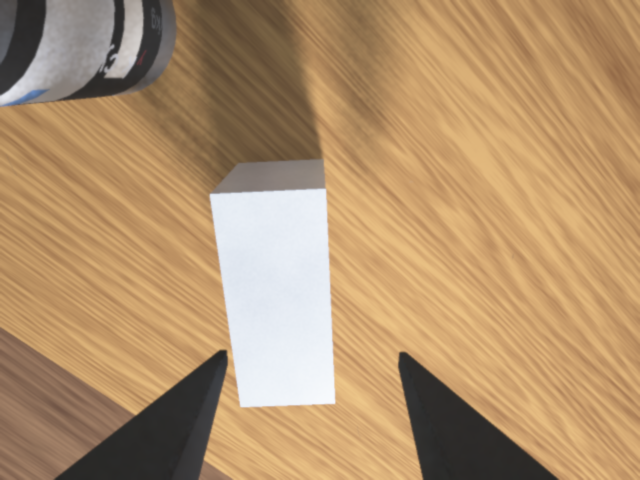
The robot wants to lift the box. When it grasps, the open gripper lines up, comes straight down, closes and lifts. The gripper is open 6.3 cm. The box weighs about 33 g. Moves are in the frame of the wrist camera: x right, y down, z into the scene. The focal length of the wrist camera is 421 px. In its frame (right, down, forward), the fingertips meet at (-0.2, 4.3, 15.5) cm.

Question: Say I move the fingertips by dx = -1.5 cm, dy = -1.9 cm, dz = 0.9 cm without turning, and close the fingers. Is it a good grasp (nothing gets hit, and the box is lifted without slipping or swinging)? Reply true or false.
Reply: true

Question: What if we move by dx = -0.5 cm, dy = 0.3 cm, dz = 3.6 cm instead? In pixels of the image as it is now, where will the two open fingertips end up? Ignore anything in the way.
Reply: (234, 340) and (373, 342)

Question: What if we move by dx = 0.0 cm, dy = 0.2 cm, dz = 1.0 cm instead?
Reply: (233, 354) and (393, 356)
